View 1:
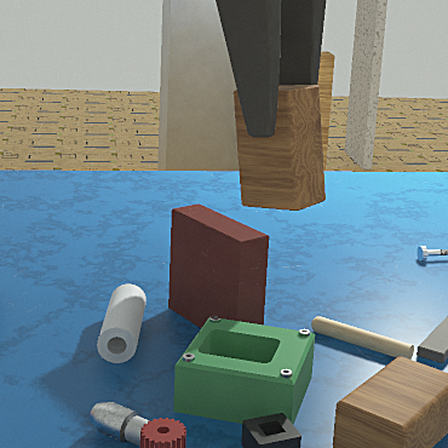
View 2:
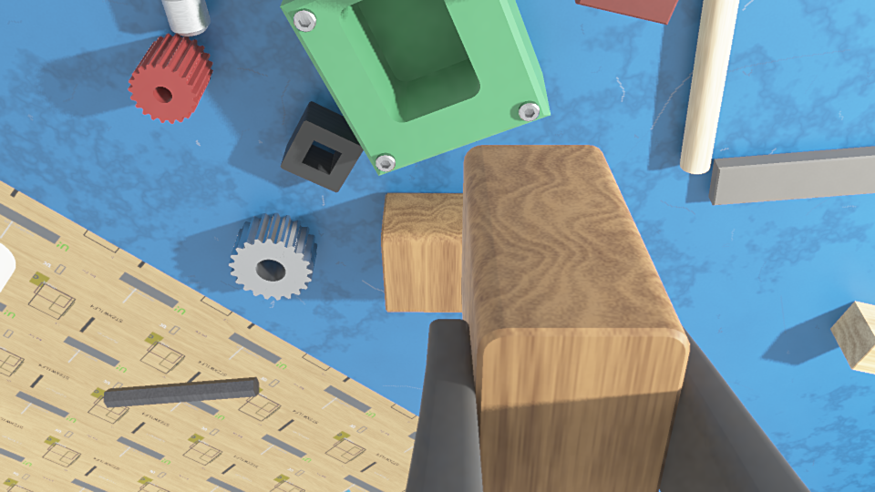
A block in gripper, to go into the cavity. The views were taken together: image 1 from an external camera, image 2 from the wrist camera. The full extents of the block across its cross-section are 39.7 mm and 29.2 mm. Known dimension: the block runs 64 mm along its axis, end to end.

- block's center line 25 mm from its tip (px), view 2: (542, 291)
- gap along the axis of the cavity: 76.3 mm
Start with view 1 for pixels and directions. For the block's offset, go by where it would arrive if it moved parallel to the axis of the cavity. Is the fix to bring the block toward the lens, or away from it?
Toward the lens, 21.4 mm.
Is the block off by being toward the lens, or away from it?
Away from the lens, 21.4 mm.
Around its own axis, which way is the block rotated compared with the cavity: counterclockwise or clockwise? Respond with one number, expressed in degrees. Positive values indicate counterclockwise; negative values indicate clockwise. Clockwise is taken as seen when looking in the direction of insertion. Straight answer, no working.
-23
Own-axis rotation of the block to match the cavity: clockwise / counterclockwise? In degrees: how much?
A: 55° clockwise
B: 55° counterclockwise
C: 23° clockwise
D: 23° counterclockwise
D
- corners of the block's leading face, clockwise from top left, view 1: (240, 206), (270, 196), (326, 200), (297, 211)
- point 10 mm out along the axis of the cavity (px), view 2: (410, 70)
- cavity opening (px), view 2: (411, 54)
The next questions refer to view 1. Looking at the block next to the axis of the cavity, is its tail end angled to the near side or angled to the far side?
far side
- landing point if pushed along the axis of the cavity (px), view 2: (508, 64)
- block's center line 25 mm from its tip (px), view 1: (280, 158)
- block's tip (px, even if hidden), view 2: (528, 227)
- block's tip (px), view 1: (283, 203)
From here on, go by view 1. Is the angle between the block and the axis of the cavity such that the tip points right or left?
right
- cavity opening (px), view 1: (239, 345)
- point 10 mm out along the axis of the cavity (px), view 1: (240, 329)
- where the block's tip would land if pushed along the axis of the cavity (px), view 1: (275, 330)
